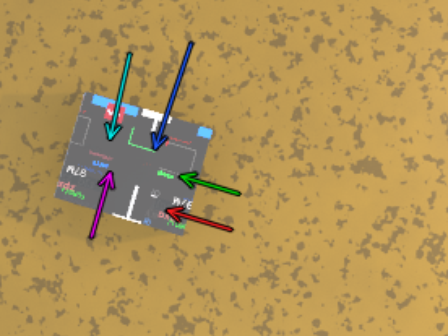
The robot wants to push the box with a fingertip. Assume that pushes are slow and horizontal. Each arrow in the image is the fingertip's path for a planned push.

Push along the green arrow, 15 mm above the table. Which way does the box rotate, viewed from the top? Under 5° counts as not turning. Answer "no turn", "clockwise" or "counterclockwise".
no turn

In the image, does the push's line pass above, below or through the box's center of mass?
Through it

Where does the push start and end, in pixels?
From (238, 193) to (181, 176)
